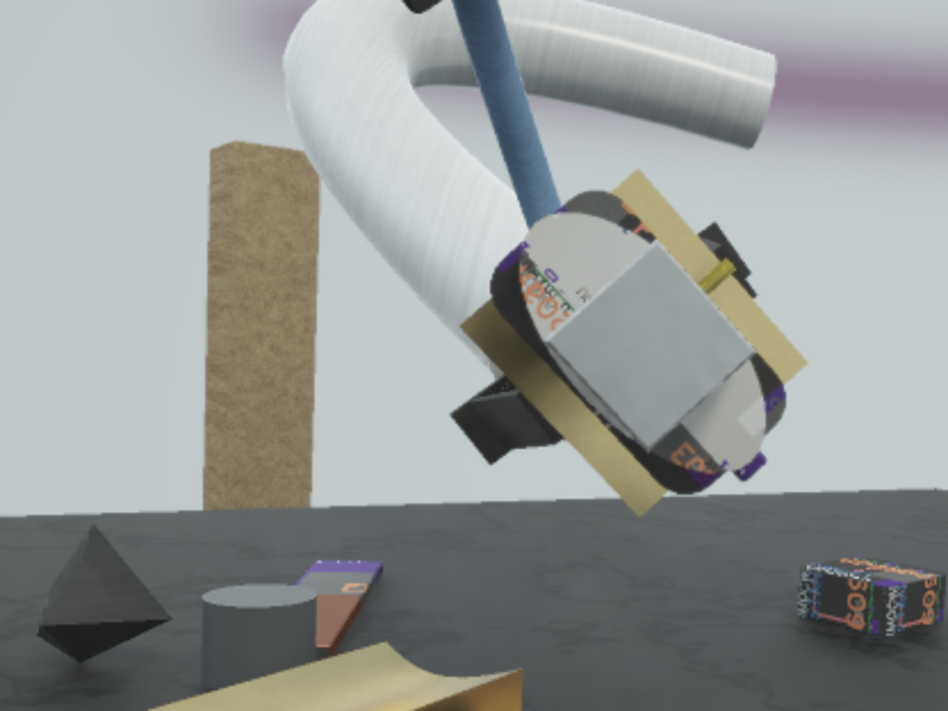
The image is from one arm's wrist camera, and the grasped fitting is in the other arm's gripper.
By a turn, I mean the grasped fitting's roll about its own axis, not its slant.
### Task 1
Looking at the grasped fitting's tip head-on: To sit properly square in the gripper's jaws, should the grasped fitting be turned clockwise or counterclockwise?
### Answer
clockwise
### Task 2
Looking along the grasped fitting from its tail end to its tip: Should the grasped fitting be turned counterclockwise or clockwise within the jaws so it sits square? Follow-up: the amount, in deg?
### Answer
counterclockwise, 5.7 degrees
